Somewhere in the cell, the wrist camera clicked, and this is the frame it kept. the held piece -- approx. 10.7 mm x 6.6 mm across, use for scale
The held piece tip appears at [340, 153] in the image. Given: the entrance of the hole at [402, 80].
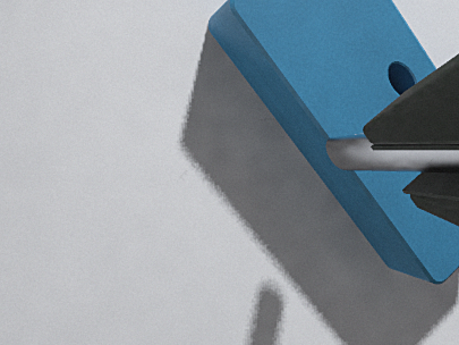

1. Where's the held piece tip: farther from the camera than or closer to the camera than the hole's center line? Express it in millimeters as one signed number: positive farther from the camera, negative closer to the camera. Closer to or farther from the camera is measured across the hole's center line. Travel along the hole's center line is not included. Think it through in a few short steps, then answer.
Tip at [340, 153], hole at [402, 80]
Gap along the axis ≈ 5.8 mm
Pushed straight in, it lands at [333, 153]
Its miss has a component of 79.2 px closer to the camera
Scale that way ≈ 3.12 px/mm
Offset = 79.2 / 3.12 = 25.4 mm
So: -25.4
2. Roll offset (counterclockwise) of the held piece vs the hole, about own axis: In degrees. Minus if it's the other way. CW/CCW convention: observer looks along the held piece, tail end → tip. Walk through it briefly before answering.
Across its tip, its midline runs from [329, 138] to [351, 168]
Matched to the hole, that would run from [329, 138] to [351, 168]
So it's rolled about 0°
So: 0
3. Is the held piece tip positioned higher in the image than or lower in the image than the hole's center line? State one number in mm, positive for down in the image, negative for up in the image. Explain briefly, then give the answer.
Tip at [340, 153], hole at [402, 80]
Gap along the axis ≈ 5.8 mm
Pushed straight in, it lands at [333, 153]
Its miss has a component of 62.8 px down in the image
Scale that way ≈ 3.43 px/mm
Offset = 62.8 / 3.43 = 18.3 mm
So: 18.3
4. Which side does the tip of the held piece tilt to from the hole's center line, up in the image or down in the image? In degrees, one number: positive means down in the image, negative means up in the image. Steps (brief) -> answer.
Tip at [340, 153]
30 mm back along its center line: [384, 151]
If it were straight, that would be at [386, 152]
The difference has a component of 1.6 px up in the image
At about 4.23 px/mm, that's 1.6 / 4.23 = 0.4 mm
Its tail end leans asin(0.4 / 30) = 1° that way, so its tip points down in the image
So: 1
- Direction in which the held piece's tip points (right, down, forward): [-0.42, 0.00, 0.91]
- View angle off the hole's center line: 28°
